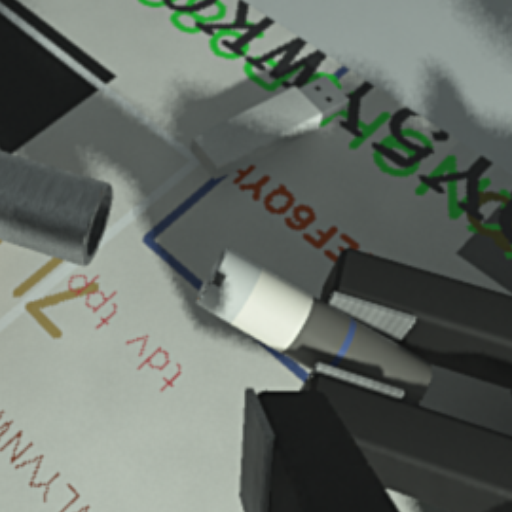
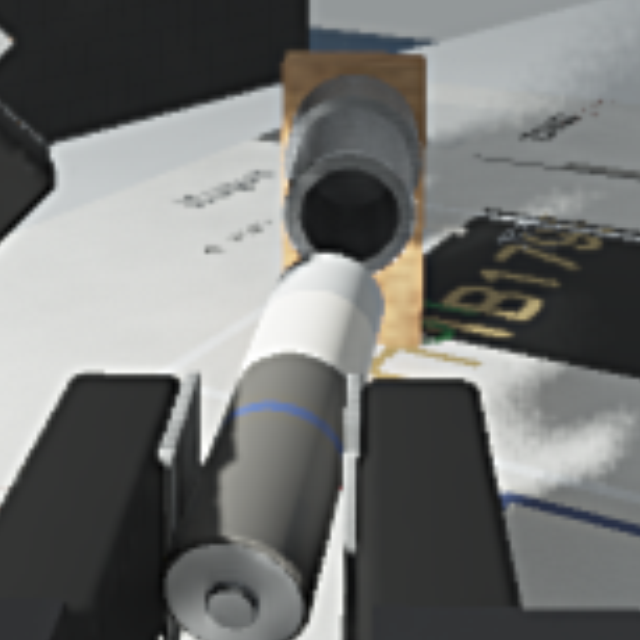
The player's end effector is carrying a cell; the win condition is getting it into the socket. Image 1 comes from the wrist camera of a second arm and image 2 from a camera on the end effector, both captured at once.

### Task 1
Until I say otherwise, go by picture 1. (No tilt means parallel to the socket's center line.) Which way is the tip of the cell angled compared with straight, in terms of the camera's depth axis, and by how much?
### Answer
Toward the camera, 6°
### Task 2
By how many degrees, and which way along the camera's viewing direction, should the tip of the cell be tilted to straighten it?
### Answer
6° away from the camera
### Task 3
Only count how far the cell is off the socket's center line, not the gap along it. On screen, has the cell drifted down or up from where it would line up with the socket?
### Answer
Down
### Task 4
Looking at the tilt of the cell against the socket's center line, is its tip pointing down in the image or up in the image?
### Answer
up
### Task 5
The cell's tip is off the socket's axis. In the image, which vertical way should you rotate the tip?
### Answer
Down
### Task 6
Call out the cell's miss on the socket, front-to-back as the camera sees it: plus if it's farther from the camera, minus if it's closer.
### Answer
+1.4 mm
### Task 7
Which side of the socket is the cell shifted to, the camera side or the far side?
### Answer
The far side, 1.4 mm.
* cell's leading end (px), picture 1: (210, 274)
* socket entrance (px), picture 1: (98, 225)
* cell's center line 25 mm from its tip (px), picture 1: (310, 332)
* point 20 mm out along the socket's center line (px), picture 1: (182, 251)
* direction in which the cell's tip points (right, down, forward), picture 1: [-0.86, -0.50, 0.09]
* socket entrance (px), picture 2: (349, 216)
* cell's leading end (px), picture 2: (329, 300)
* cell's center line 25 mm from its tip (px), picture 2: (289, 424)
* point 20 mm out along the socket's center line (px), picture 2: (346, 261)
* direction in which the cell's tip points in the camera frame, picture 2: [0.15, -0.39, 0.91]
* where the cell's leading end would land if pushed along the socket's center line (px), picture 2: (335, 233)
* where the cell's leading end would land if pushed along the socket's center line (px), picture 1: (95, 238)
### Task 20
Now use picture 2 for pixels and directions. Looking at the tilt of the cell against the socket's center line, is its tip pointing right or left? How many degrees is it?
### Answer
7 deg right
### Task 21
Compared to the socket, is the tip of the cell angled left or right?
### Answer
Right.
